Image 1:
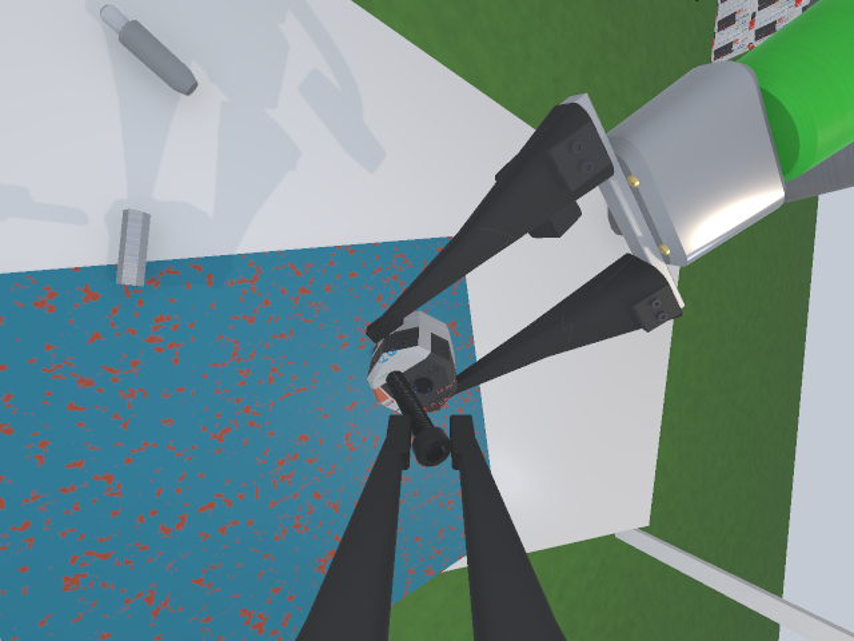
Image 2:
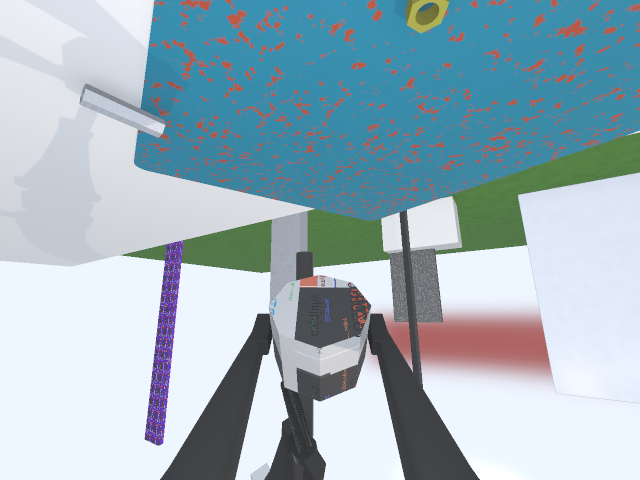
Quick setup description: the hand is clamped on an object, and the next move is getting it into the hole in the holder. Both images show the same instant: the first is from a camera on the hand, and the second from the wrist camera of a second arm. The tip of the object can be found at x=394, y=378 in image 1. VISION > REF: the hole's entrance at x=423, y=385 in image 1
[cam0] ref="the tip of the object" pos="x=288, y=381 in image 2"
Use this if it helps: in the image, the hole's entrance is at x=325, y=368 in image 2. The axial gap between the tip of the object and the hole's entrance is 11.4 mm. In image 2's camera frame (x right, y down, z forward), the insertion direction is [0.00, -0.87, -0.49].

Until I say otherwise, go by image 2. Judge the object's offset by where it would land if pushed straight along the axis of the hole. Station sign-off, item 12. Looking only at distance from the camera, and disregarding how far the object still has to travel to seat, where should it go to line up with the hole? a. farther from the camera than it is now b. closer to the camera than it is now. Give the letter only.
b

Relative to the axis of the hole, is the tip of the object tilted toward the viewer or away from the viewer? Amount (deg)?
20° away

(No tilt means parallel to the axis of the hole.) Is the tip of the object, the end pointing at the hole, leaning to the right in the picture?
No

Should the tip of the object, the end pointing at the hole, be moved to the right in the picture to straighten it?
Yes

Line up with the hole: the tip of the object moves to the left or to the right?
Right

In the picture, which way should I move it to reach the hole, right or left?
right

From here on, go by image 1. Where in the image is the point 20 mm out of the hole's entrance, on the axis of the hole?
x=422, y=417

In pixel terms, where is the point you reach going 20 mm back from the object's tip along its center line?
x=411, y=408

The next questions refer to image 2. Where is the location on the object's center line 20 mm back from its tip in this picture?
x=297, y=417

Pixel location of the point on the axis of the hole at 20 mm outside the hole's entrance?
x=324, y=394

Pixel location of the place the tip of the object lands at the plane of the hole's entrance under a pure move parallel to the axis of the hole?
x=286, y=366

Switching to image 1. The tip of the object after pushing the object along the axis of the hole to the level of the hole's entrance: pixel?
x=396, y=361

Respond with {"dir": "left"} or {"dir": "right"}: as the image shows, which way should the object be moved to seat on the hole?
{"dir": "right"}

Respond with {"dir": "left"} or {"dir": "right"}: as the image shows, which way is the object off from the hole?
{"dir": "left"}
